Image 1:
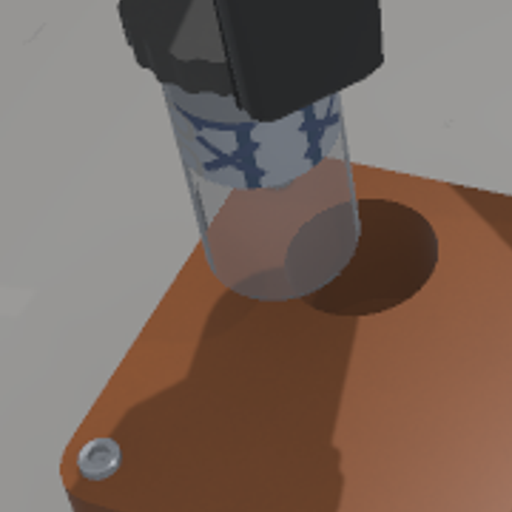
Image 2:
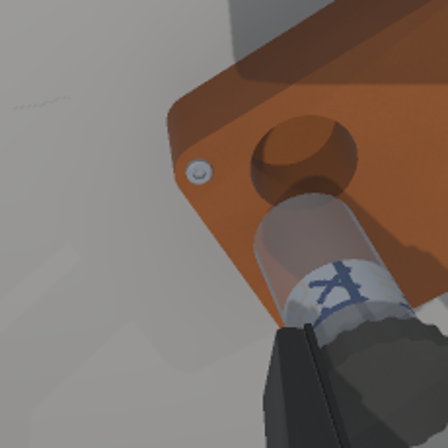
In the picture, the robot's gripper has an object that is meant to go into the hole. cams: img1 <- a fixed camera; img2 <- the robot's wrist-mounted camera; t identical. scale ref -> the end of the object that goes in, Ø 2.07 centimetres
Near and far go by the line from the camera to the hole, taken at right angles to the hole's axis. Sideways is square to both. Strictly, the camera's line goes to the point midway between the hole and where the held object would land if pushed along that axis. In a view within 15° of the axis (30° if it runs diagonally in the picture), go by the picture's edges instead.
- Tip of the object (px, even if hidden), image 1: x=283, y=239
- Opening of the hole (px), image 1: x=361, y=255
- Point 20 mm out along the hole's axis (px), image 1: x=344, y=152
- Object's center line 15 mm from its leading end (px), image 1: x=268, y=168
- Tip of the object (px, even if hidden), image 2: x=303, y=235
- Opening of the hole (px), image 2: x=303, y=164
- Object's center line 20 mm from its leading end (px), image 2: x=333, y=293
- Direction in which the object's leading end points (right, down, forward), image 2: [-0.07, -0.59, 0.80]
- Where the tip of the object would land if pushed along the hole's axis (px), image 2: x=294, y=210
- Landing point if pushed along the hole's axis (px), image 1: x=294, y=290
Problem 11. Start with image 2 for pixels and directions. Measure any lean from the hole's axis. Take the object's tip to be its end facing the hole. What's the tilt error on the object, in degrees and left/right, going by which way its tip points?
5° left
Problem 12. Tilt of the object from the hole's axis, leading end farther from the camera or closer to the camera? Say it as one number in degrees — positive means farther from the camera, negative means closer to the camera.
-5
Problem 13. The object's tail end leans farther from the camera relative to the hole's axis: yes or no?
Yes
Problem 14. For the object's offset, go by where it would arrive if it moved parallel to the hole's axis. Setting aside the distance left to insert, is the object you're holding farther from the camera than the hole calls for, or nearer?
Farther
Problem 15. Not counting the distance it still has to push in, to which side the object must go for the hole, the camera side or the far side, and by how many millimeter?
To the camera side, 9 mm.
